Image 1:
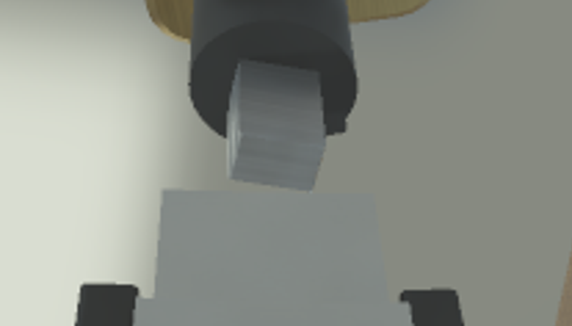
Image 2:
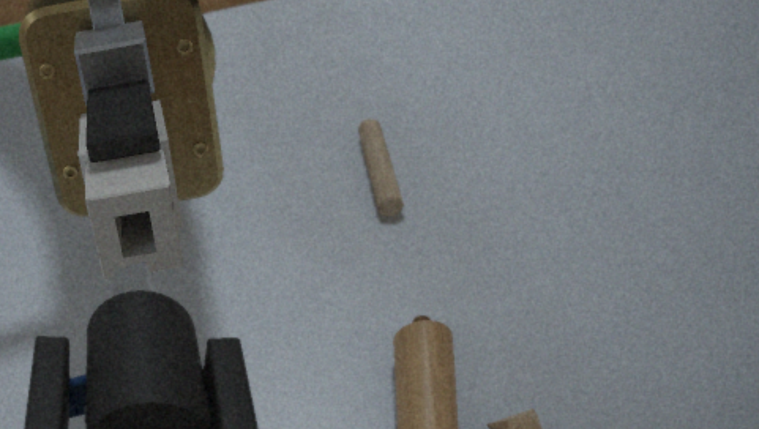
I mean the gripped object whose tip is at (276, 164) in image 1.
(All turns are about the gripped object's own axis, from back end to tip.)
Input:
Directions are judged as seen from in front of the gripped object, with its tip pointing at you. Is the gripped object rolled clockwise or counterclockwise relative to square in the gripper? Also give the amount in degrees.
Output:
21° clockwise
